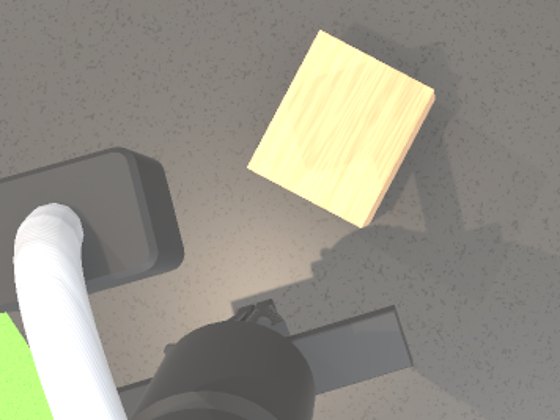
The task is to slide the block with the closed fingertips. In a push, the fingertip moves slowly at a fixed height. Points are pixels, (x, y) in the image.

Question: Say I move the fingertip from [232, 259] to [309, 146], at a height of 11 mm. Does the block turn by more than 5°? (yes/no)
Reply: yes

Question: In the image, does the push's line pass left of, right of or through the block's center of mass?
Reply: Left of it

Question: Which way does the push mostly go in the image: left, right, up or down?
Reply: up
